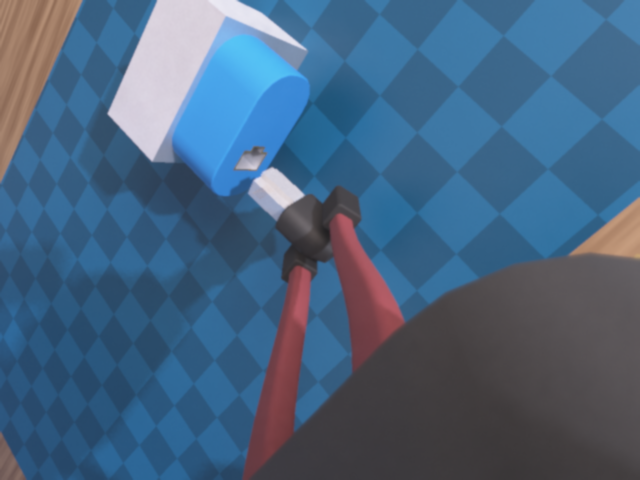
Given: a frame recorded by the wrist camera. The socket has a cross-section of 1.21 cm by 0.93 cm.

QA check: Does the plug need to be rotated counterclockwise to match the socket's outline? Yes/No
No
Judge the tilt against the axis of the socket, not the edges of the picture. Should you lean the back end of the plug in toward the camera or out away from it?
toward
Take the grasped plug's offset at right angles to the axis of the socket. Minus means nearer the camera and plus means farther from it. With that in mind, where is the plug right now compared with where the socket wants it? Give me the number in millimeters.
-4.5 mm
